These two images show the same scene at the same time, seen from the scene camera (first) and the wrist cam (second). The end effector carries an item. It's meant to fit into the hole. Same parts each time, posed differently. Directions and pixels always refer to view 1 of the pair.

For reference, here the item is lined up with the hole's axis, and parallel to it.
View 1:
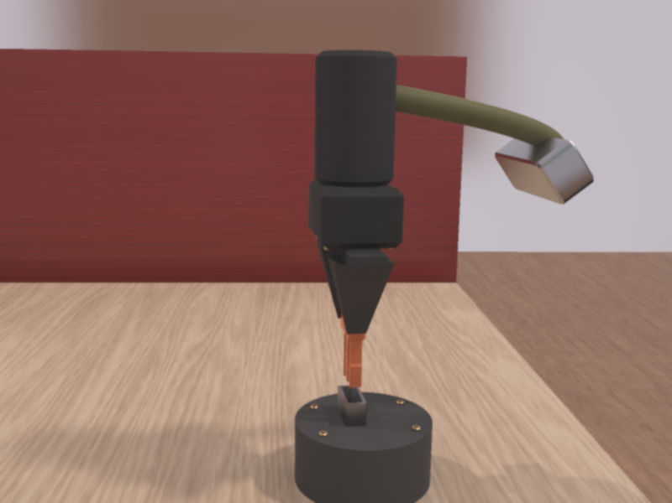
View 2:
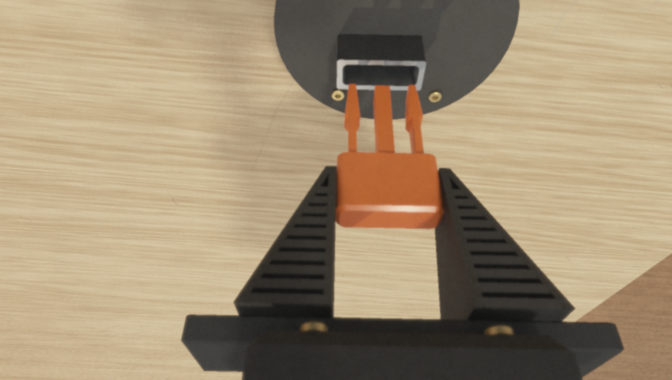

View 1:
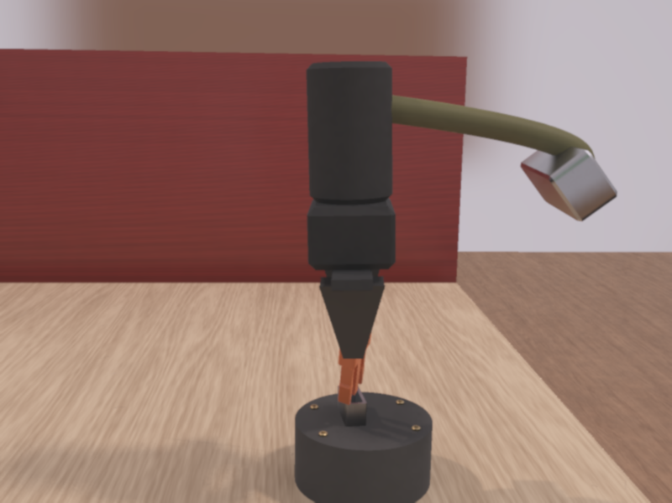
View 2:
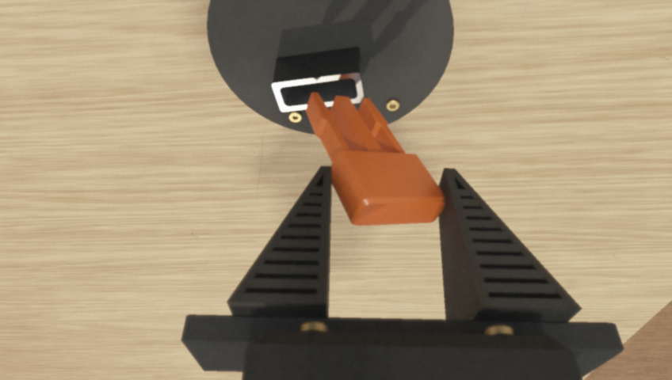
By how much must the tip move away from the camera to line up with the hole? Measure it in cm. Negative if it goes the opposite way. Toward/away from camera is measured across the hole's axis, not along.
0.63

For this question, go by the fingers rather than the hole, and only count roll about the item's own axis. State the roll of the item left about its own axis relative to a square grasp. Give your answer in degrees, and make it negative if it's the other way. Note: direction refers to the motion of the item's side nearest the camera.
20

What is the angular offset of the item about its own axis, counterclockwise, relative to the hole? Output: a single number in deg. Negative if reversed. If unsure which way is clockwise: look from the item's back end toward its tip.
-31

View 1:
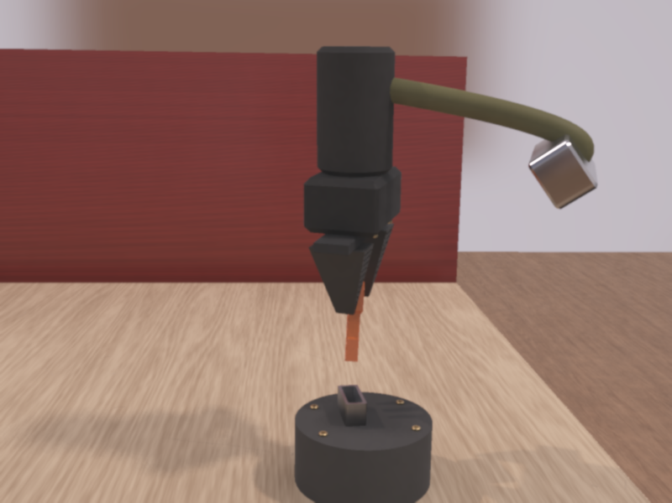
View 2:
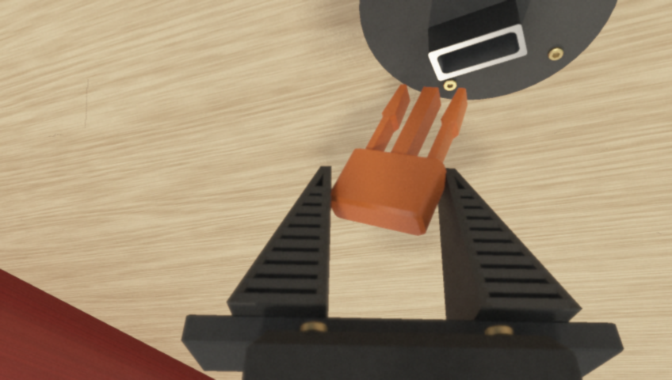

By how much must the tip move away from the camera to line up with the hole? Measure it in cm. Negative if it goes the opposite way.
-1.41

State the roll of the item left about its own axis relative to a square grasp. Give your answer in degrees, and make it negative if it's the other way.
-19

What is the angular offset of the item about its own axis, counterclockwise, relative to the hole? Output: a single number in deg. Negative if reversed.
-9

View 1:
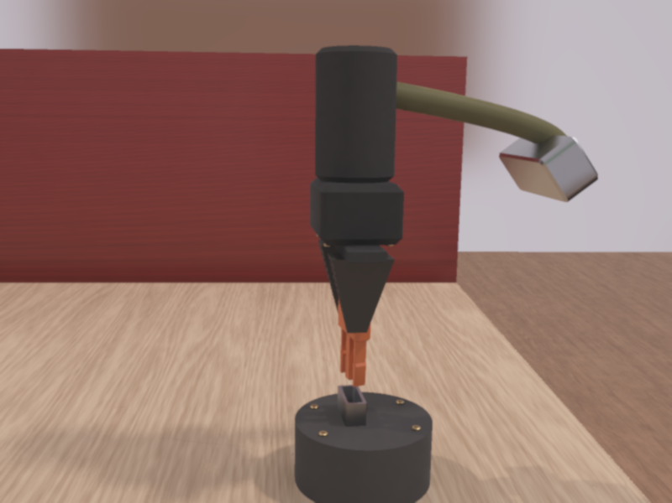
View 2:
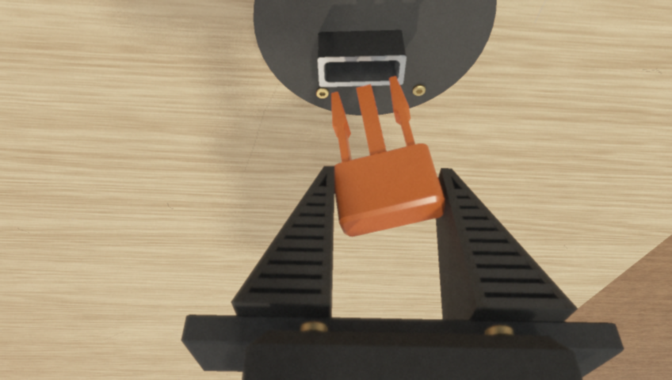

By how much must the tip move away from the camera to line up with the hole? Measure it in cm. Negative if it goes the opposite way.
0.06

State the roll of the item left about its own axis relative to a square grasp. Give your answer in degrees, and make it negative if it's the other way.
-15

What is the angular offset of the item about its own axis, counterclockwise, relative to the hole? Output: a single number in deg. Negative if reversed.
13
